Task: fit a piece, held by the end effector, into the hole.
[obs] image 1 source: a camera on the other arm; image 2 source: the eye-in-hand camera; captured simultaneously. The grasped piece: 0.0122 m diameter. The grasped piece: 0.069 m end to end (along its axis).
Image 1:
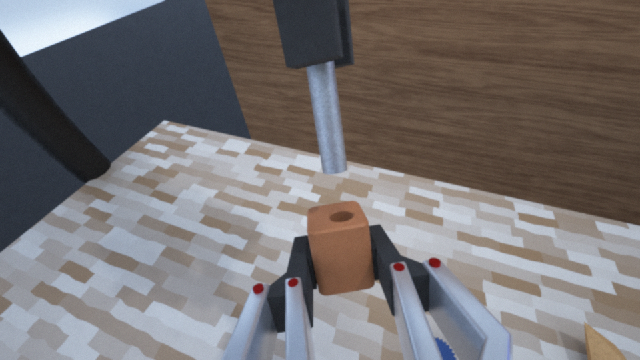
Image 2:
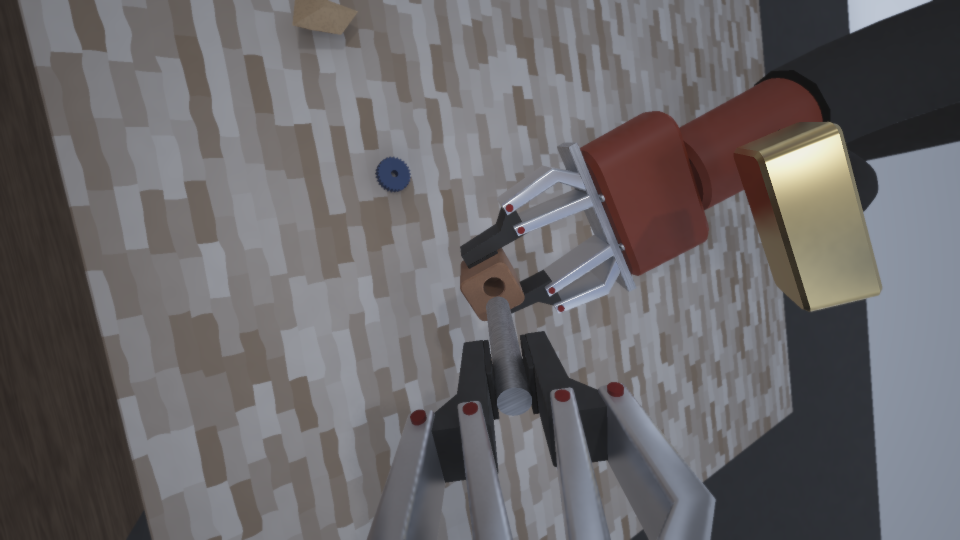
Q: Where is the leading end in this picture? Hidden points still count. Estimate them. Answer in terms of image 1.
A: [334, 170]
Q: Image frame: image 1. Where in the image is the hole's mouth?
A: [341, 215]
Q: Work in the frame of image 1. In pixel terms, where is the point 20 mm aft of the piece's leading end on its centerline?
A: [329, 129]
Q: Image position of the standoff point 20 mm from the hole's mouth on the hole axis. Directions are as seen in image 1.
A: [336, 179]
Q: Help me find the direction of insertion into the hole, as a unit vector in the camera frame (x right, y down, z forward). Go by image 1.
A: [0.15, 0.94, 0.30]
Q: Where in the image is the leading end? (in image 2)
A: [497, 307]
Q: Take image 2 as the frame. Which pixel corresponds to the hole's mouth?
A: [493, 287]
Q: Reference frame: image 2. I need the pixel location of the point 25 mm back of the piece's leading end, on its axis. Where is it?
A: [502, 332]
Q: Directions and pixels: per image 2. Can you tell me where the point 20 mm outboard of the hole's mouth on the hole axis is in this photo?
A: [496, 303]
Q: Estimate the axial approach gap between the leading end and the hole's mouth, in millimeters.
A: 25
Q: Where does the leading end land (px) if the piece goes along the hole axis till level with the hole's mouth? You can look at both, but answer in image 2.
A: [493, 287]
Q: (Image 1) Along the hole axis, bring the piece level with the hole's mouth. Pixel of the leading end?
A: [341, 215]
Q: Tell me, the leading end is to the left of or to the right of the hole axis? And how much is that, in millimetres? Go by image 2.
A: 0 mm
